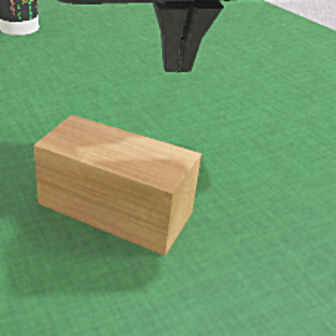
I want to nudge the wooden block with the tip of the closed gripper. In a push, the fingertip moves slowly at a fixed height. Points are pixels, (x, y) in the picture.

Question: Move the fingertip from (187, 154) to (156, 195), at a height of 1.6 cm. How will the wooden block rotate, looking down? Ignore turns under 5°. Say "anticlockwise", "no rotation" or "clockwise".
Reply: clockwise

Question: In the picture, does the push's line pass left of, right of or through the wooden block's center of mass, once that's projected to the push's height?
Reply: Right of it

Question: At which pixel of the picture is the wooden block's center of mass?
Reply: (114, 180)

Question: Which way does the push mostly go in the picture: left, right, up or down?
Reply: down
